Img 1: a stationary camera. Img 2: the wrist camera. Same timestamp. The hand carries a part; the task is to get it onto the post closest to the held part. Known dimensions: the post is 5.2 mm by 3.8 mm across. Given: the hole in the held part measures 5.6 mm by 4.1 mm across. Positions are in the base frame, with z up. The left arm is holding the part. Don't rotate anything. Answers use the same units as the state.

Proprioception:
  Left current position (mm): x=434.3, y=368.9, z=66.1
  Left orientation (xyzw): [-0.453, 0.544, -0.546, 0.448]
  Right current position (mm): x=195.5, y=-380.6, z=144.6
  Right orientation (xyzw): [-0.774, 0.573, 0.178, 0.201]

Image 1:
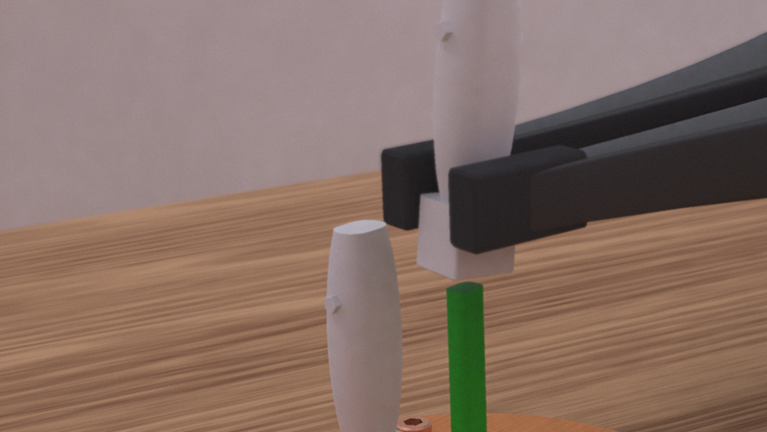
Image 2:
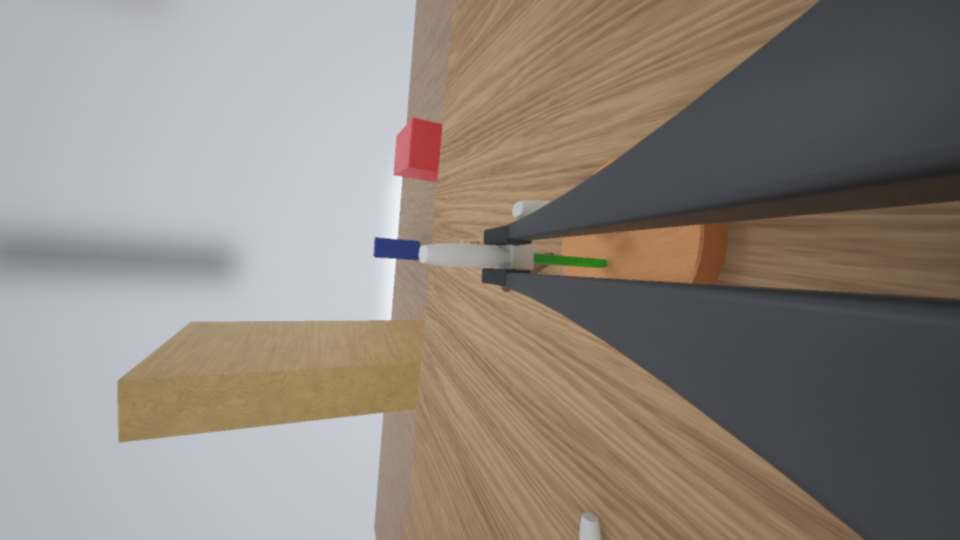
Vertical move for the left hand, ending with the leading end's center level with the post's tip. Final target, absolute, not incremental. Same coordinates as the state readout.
x=434.3, y=368.9, z=63.6

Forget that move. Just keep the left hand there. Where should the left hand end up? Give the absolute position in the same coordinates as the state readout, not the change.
x=434.3, y=368.9, z=66.1
